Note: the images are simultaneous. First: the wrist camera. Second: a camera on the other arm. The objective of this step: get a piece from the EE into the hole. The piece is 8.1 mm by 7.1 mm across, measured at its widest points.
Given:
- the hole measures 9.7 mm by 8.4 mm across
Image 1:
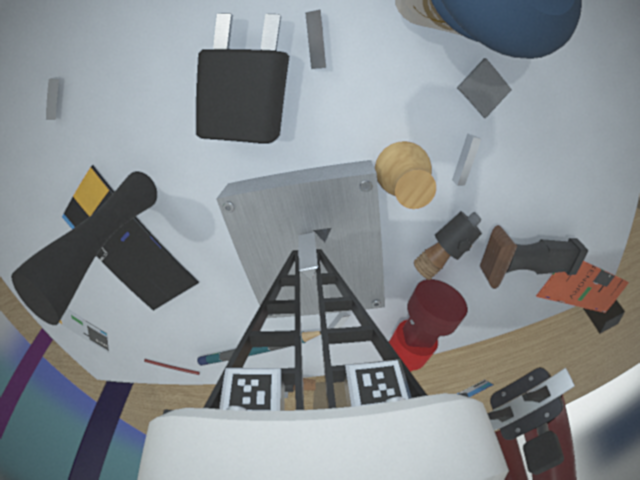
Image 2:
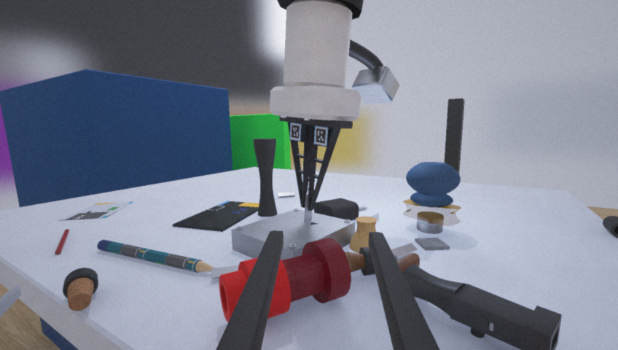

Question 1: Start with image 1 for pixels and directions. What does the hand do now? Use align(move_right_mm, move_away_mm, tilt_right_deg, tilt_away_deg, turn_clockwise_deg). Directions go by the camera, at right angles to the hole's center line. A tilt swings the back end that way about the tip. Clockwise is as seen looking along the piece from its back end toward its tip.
align(7.7, -2.2, -6, 1, 1)
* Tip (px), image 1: (307, 237)
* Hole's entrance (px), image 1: (322, 234)
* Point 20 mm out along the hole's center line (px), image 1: (321, 257)
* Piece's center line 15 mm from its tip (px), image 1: (308, 254)
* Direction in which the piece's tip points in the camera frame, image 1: [-0.08, -0.56, 0.83]
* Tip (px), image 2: (306, 220)
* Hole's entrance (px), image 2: (313, 223)
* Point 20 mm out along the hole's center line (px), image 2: (313, 203)
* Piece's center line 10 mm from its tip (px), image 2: (307, 211)
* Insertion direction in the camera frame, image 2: [0.01, 0.99, 0.16]
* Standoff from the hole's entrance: 1.1 mm
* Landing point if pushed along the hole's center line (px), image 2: (306, 222)
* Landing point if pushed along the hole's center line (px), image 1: (307, 236)
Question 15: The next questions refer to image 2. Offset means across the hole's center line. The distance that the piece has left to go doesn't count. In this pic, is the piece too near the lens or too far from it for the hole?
Too far
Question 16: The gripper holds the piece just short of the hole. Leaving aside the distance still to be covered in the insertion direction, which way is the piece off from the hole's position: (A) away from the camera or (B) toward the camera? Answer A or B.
A
